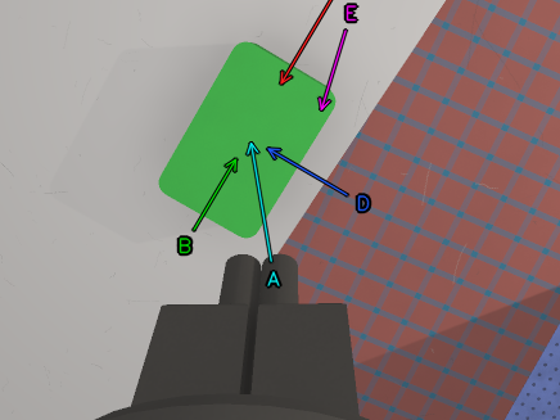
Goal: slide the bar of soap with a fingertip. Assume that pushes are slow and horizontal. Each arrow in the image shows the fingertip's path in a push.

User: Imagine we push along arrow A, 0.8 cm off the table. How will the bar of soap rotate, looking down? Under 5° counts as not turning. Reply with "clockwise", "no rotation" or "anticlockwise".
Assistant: clockwise
